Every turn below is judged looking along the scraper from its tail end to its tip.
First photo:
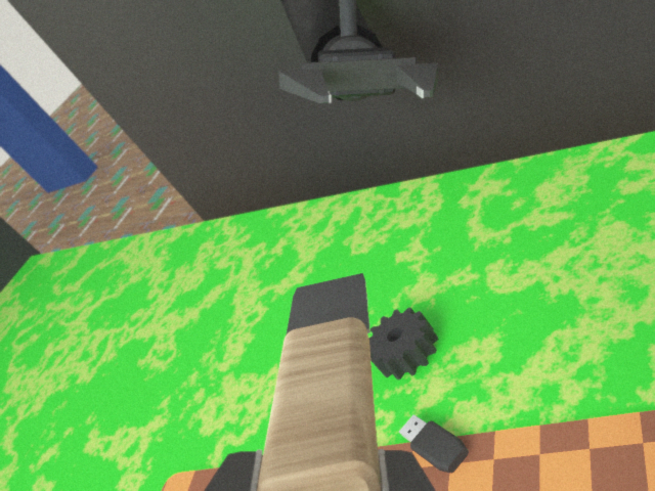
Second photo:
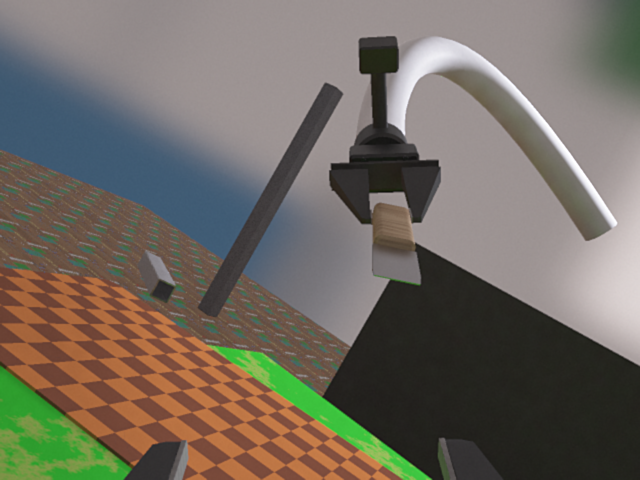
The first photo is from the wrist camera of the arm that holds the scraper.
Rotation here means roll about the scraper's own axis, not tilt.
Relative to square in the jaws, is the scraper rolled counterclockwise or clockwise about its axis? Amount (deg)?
Counterclockwise, 13°

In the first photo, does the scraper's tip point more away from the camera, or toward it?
Away
